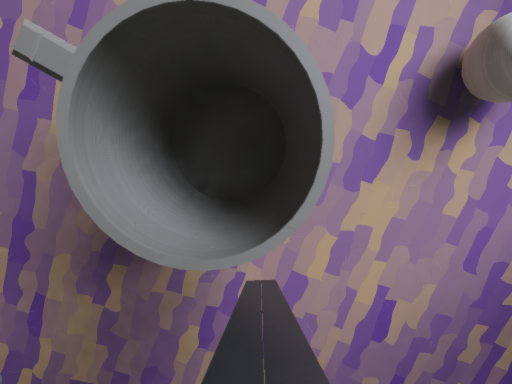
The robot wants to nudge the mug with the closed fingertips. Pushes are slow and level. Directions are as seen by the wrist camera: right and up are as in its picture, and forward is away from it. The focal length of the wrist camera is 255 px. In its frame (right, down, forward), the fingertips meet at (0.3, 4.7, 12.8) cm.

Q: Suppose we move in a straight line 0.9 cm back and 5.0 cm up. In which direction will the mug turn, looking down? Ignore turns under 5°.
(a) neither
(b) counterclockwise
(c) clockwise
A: b
